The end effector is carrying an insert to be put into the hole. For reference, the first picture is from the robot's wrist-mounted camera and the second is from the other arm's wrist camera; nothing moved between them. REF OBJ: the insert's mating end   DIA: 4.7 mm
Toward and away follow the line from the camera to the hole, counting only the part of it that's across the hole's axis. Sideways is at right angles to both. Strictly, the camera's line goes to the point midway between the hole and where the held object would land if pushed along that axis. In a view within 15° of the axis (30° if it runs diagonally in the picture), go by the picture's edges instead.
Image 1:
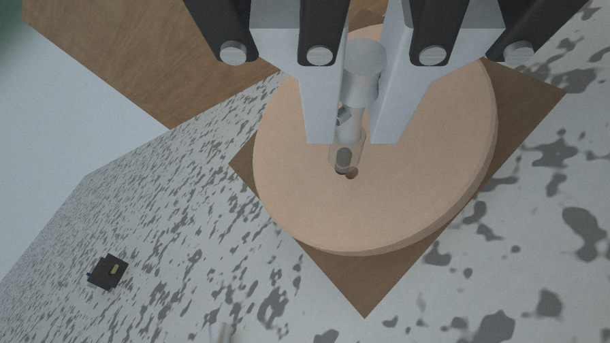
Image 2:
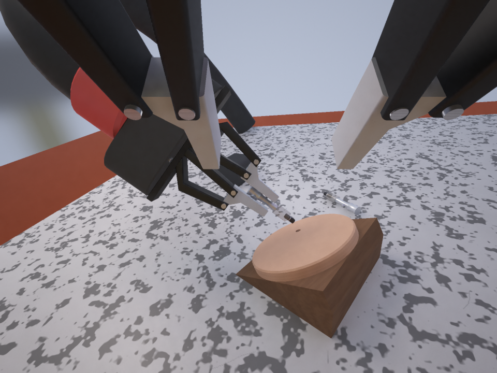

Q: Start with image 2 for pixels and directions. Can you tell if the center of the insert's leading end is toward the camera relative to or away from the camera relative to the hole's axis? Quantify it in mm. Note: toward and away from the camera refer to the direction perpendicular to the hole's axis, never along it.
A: 2.5 mm away
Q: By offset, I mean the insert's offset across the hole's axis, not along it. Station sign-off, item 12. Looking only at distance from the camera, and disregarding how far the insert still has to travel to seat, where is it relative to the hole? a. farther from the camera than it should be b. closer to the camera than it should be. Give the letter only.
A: a
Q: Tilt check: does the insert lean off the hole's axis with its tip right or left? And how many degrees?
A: 28.9 degrees right
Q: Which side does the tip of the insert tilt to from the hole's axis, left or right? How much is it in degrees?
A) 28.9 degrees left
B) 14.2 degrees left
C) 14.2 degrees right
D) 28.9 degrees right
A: D
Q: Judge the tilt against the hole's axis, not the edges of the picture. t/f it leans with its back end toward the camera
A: true
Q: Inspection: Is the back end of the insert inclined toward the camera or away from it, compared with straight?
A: The back end is inclined 1.8° toward the camera.
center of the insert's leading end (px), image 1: [341, 168]
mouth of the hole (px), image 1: [351, 172]
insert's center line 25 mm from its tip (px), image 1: [349, 128]
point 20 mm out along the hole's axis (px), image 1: [326, 148]
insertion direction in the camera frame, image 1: [0.48, 0.39, 0.79]
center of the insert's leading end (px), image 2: [293, 221]
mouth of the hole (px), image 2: [298, 230]
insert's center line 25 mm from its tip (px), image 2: [273, 206]
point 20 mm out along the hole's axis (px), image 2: [289, 212]
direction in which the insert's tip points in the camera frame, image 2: [0.80, 0.59, 0.09]
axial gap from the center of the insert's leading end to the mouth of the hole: 9.0 mm
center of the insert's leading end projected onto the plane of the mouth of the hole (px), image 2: [297, 229]
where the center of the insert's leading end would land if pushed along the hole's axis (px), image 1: [352, 178]
